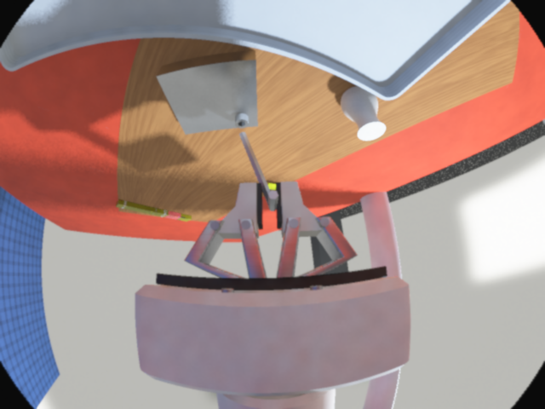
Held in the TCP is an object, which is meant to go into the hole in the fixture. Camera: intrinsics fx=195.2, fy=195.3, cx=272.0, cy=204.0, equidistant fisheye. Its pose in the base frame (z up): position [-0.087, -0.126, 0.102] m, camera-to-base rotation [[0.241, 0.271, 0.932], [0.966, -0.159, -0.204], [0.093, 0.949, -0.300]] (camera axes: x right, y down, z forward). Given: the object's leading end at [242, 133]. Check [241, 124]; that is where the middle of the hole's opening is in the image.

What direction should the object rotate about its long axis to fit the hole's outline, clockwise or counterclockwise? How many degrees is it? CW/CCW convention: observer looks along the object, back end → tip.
Unclear from this view: probably between 18.0° clockwise and 33.0° counterclockwise. I'd look again from closer, or from another side.
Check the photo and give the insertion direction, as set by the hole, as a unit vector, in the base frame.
[0.00, 0.00, -1.00]
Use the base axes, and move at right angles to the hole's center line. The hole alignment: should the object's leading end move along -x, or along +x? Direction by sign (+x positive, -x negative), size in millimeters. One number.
-3.4
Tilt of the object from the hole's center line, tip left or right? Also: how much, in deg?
left, 16.5°
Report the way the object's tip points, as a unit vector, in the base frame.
[-0.08, -0.27, -0.96]
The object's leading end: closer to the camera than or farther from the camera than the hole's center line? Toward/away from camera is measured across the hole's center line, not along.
farther
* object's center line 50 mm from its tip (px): [271, 202]
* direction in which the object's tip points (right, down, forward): [-0.37, -0.89, 0.27]
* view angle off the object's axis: 51.6°
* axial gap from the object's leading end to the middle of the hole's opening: 5.4 mm
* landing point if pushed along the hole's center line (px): [242, 127]
